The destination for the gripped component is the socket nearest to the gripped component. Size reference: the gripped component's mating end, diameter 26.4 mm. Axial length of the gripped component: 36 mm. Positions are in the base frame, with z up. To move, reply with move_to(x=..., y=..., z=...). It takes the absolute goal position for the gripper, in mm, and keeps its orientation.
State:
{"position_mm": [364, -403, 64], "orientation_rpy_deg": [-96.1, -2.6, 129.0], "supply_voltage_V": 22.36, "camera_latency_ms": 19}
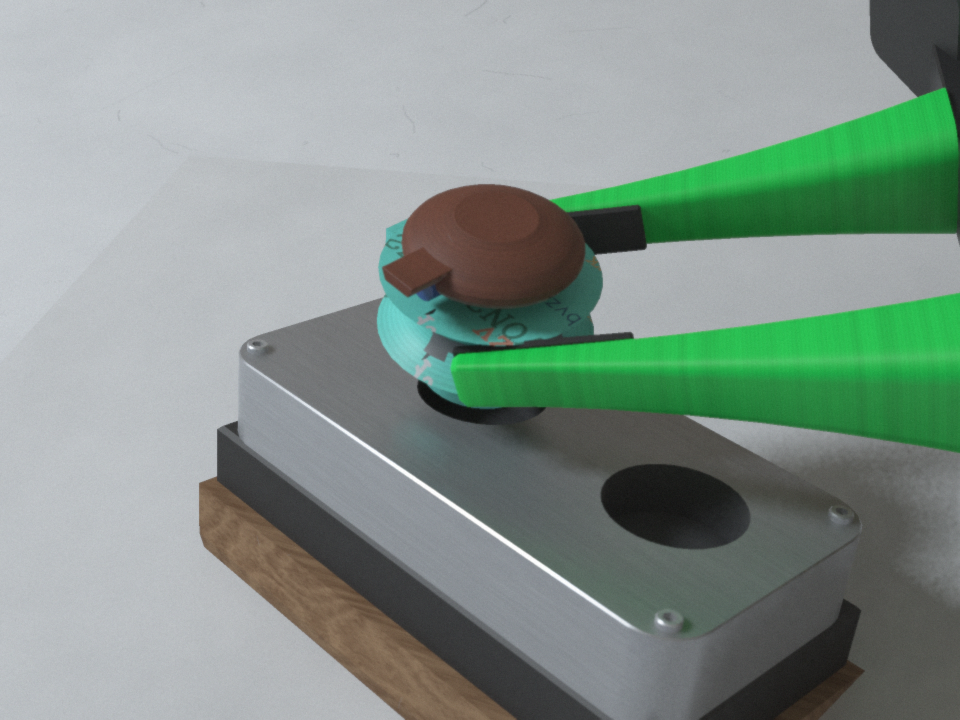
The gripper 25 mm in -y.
move_to(x=364, y=-428, z=64)
